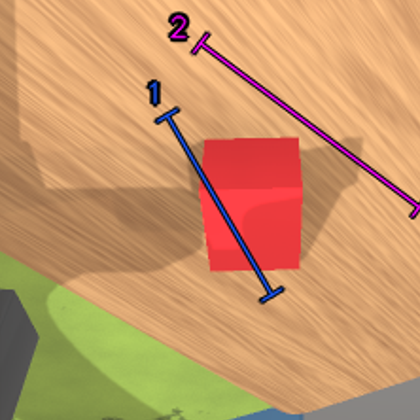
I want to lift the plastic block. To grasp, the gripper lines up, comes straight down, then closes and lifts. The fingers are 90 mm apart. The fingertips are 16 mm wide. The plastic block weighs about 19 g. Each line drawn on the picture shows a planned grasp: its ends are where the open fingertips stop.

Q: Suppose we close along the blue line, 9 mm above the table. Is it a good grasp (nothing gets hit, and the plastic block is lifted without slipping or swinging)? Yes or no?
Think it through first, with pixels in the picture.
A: Open fingertips: [167, 115] and [271, 294]
Way in: clear.
The fingers overlap it by 12 mm from their tips.
Width at the pads: 38 mm
Once gripped, the pads press on it about 5° from head-on.
Weight: about 19 g
Center of mass: [253, 205], 10 mm horizontally from the middle of where it's gripped
The pads can hold that.
Answer: Yes
